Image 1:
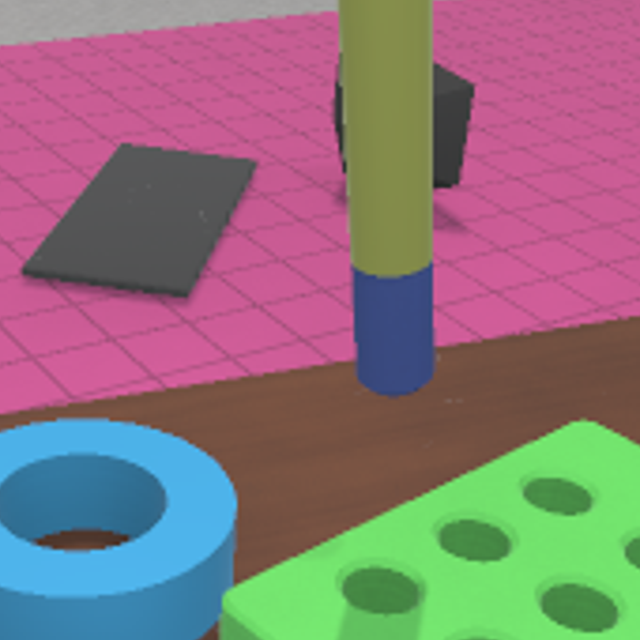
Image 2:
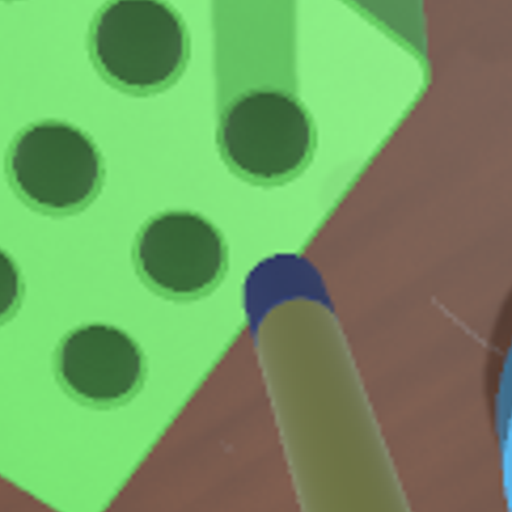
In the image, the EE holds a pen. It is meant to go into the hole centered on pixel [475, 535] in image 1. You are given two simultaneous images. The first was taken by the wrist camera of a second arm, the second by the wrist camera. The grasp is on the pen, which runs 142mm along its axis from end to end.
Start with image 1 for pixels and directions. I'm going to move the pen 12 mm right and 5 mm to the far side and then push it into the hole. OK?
Not yet. Tilt the pen's tail end 7 degrees right and 5 degrees to the far side, pivoting on its leading end. Then make that move, and push it straight in.
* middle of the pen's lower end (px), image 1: (395, 380)
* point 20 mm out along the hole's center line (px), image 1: (503, 386)
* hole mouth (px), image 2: (180, 256)
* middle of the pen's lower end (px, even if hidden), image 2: (282, 291)
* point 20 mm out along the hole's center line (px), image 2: (169, 337)
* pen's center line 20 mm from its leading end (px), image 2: (306, 364)
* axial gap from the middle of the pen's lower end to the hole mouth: 22 mm
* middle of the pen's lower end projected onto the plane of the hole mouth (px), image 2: (286, 205)
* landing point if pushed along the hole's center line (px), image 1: (373, 545)
